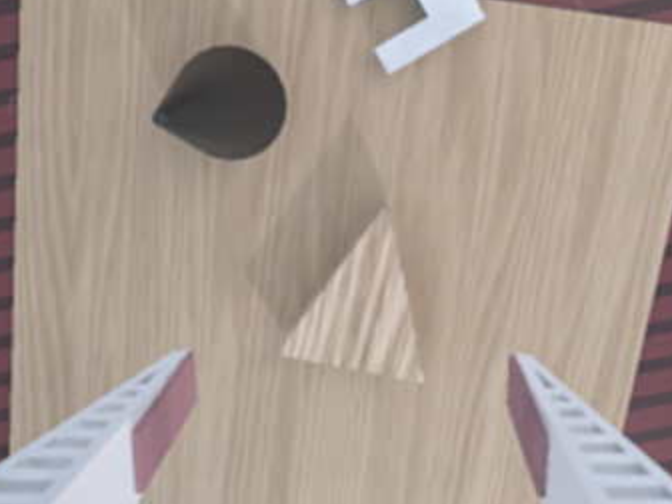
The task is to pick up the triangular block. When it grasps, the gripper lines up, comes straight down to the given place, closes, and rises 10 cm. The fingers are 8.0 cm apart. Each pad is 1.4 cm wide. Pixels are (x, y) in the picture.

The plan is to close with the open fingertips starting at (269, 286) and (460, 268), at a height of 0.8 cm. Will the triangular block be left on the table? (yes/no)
no
